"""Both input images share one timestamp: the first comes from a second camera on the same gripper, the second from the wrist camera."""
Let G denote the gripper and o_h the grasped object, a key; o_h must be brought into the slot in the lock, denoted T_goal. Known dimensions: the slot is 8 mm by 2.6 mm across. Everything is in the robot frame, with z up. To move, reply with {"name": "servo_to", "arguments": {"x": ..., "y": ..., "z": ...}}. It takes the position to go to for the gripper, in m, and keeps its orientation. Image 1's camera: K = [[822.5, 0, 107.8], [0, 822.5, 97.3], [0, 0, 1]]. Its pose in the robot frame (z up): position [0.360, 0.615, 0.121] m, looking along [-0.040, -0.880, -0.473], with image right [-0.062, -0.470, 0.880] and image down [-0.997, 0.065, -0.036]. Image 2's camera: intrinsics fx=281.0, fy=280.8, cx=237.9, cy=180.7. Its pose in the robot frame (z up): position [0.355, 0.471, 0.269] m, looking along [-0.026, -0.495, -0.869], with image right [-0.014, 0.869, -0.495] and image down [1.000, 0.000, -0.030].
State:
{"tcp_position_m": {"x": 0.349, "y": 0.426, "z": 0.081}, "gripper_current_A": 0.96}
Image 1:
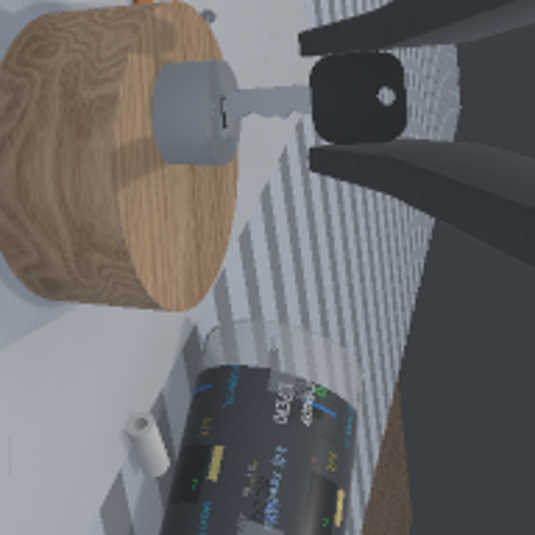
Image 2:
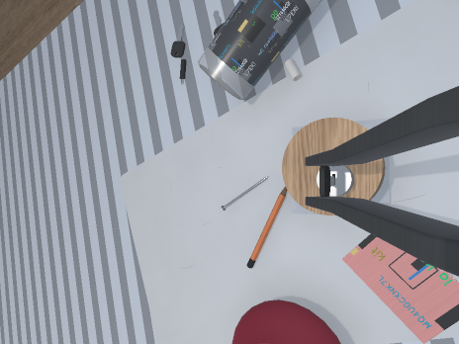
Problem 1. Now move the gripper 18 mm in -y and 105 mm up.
{"name": "servo_to", "arguments": {"x": 0.349, "y": 0.408, "z": 0.186}}
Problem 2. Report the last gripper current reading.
0.96 A
